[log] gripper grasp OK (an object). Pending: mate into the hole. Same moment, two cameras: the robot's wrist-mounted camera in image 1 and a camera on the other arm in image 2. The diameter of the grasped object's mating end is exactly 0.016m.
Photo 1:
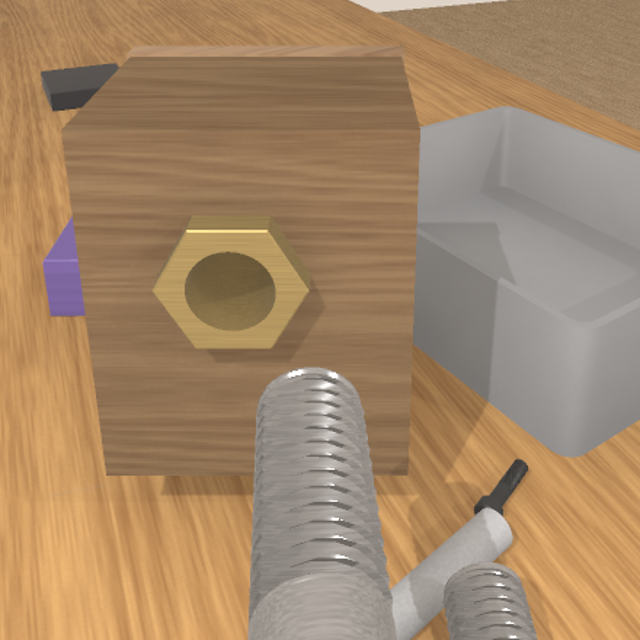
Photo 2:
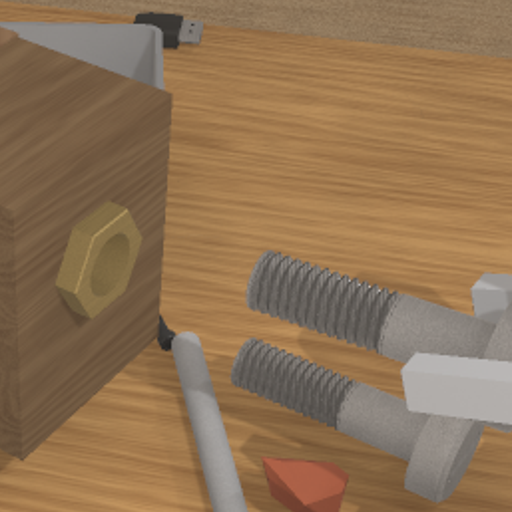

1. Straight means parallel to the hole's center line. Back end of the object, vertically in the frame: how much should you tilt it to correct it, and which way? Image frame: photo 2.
4°, down

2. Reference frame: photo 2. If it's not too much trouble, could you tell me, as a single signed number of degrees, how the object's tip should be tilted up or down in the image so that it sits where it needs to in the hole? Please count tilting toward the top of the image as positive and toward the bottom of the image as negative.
+4°

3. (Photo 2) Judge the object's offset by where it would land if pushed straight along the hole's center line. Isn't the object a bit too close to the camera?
No

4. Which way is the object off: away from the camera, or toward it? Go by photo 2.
away

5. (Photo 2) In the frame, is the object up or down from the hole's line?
It's up from the line in the frame.

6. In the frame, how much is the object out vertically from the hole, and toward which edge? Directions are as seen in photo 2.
11.4 mm, toward the top edge

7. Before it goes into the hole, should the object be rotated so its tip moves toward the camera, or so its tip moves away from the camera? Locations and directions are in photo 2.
It should be rotated so its tip moves away from the camera.

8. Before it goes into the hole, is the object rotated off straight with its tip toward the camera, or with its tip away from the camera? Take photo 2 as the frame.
It's rotated with its tip toward the camera.
